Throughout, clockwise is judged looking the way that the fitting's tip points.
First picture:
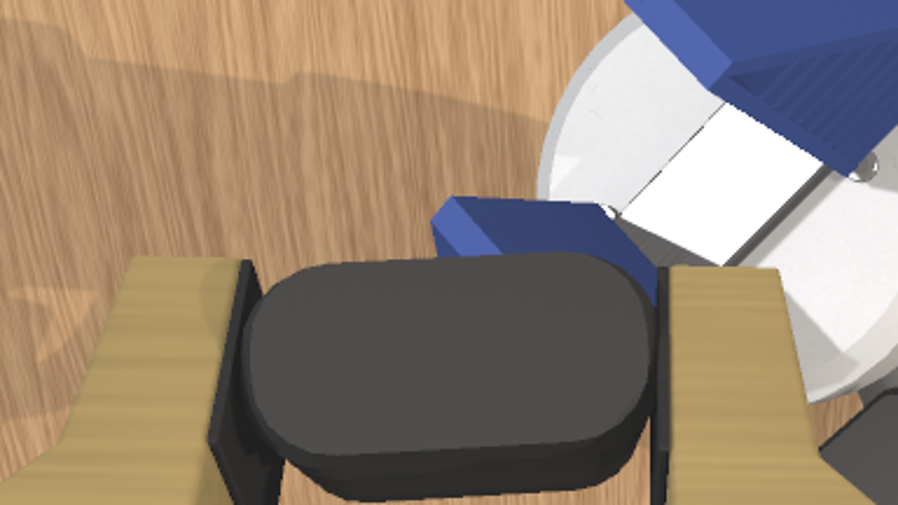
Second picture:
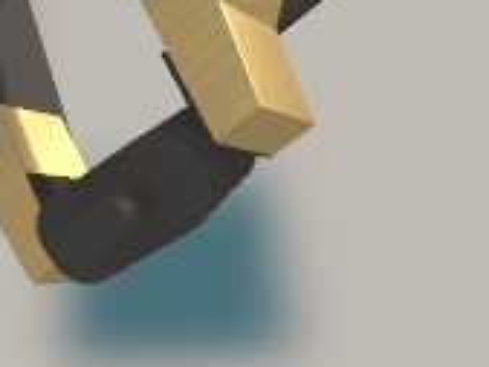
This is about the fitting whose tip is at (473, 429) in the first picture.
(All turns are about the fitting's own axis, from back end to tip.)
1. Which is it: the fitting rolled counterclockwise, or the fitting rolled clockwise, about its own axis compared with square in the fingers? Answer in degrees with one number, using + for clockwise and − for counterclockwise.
-4.8
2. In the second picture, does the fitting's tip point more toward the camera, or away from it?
Toward
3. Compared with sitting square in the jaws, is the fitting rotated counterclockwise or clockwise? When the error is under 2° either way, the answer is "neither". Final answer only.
Counterclockwise
